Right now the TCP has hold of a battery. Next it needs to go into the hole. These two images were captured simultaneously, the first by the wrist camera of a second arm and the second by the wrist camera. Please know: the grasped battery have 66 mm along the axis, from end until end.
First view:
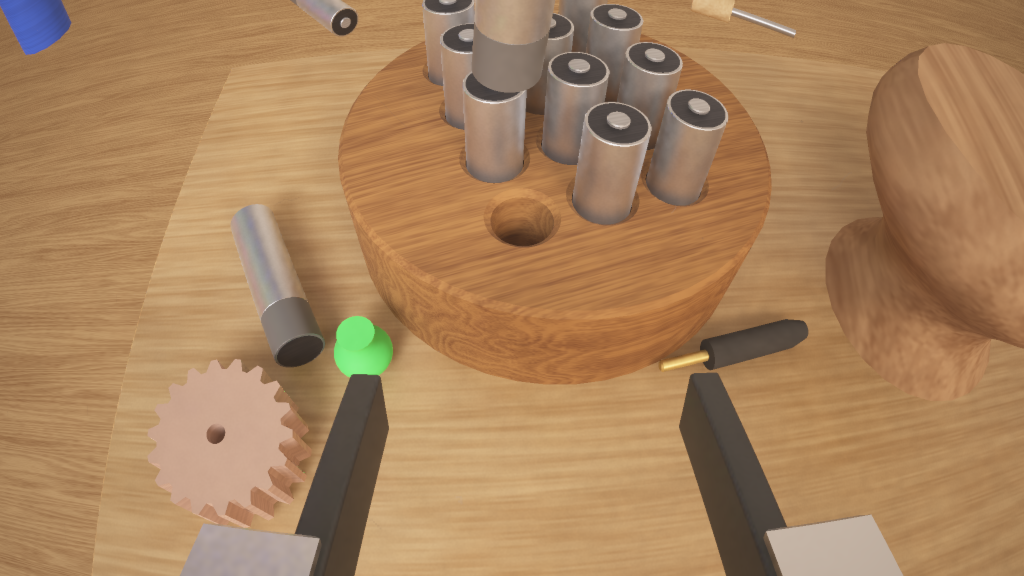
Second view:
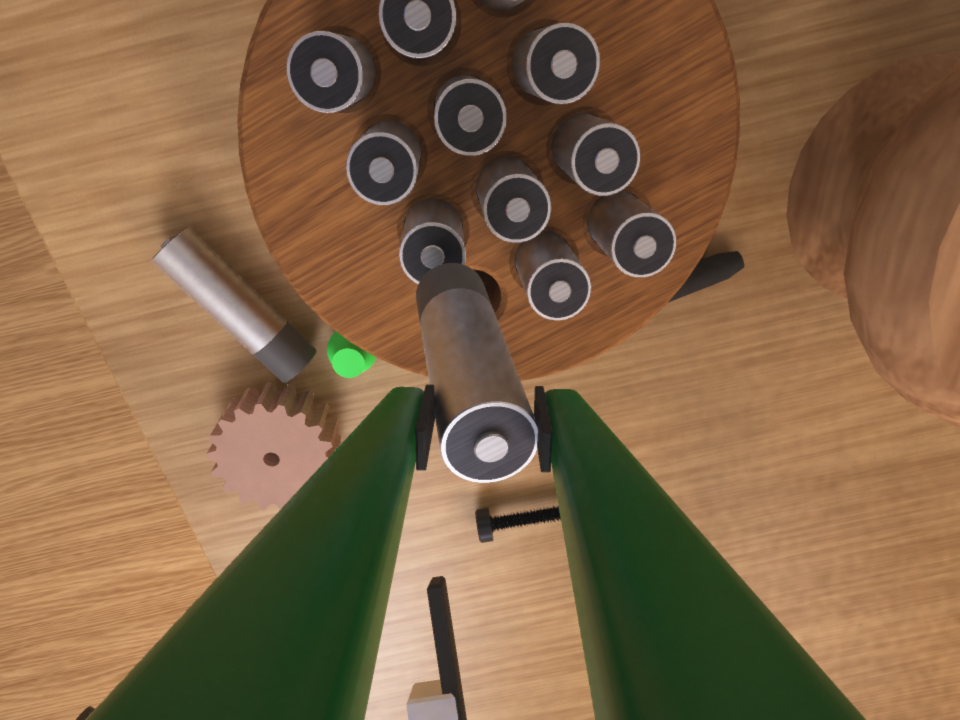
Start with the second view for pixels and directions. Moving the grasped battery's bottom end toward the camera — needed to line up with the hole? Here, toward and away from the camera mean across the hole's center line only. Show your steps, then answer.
The second view: tip at (450, 294), hole at (473, 298)
The first view: tip at (506, 69), hole at (522, 216)
Let g be the gap along the axis, d the offset away from the second view's camera, and s the offset to the right in the second view
s ≈ -6.5 mm
In the second view it looks -1.9 mm out along the axis: 0.33 g + 0.94 d + 0.04 s = -1.9
In the first view it looks 38.5 mm out along the axis: 0.64 g - 0.76 d - 0.02 s = 38.5
Solving: g = 40.9 mm, d = -16.1 mm
Answer: no

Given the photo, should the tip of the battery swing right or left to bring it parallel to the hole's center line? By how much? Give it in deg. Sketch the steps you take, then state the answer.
Tip at (450, 294)
50 mm back along its center line: (478, 399)
If it were straight, that would be at (454, 377)
The difference has a component of 21.3 px right
At about 5.06 px/mm, that's 21.3 / 5.06 = 4.2 mm
Its rear end leans asin(4.2 / 50) = 5° that way, so its tip points left
Answer: 5 degrees right

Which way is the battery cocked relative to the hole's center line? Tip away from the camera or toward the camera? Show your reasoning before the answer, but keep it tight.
Tip at (450, 294)
50 mm back along its center line: (478, 399)
If it were straight, that would be at (454, 377)
The difference has a component of 25.3 px away from the camera
At about 4.52 px/mm, that's 25.3 / 4.52 = 5.6 mm
Its rear end leans asin(5.6 / 50) = 6° that way, so its tip points toward the camera
Answer: toward

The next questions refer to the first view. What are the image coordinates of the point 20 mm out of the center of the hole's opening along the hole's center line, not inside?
(525, 168)

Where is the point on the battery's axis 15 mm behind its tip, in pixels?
(512, 25)

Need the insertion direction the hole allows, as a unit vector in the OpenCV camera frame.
[-0.02, 0.54, 0.84]

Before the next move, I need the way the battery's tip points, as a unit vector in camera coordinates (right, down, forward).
[-0.10, 0.44, 0.89]

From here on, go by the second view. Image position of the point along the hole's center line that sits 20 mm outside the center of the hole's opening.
(476, 320)

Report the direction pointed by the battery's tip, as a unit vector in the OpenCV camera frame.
[-0.15, -0.50, 0.85]

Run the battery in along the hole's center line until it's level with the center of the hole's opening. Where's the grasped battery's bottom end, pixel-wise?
(448, 253)

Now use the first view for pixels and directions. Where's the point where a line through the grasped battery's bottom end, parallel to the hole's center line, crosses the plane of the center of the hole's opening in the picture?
(504, 176)
